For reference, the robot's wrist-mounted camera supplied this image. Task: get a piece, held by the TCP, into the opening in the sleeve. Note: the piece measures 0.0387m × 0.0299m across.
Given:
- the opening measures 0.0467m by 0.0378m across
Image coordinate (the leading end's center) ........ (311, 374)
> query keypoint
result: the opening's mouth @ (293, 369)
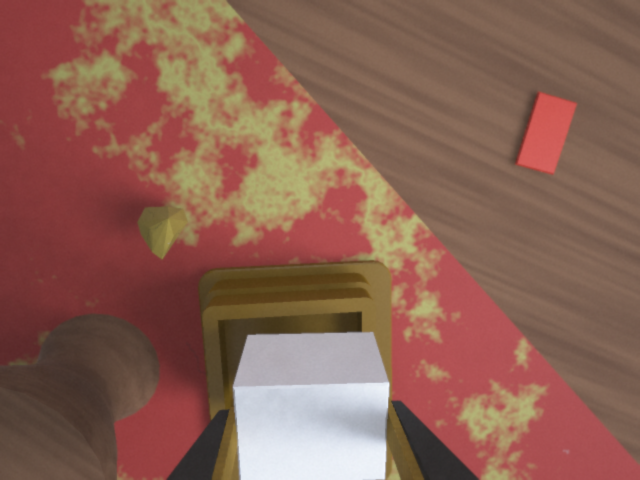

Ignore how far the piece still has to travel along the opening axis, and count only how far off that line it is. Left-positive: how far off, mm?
-6 mm

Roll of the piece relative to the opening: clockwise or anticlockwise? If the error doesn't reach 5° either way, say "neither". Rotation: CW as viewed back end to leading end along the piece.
neither

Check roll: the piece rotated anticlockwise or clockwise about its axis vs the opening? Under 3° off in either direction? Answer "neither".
neither

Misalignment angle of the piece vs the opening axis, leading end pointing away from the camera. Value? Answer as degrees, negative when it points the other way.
-5

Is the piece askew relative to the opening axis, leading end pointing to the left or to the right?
Right

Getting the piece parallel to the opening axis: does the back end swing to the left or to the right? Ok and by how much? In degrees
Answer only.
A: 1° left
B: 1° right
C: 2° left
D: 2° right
D

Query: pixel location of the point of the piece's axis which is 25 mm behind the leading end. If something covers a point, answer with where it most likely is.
(312, 429)

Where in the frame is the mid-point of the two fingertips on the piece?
(311, 416)

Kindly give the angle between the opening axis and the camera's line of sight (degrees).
27°

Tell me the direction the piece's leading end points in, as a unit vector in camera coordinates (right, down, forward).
[-0.05, -0.27, 0.96]

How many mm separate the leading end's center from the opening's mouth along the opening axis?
6 mm

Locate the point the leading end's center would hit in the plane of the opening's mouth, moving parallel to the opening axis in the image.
(310, 366)

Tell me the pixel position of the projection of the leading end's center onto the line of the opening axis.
(293, 377)

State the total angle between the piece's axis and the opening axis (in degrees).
6°
